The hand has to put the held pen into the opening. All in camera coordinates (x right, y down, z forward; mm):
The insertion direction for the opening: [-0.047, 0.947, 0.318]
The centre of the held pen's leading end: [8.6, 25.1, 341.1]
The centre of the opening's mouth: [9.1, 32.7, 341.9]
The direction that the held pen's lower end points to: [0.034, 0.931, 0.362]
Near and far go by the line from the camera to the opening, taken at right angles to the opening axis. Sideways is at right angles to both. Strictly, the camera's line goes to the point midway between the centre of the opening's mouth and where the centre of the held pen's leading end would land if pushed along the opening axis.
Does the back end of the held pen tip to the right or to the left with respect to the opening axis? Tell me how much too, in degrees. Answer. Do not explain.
5 deg left
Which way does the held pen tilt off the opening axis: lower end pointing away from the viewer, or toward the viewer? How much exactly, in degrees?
3 deg away
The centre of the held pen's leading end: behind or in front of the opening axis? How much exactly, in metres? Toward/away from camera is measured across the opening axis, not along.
0.0016 m behind
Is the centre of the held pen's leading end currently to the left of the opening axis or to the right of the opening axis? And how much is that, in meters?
0.0010 m left
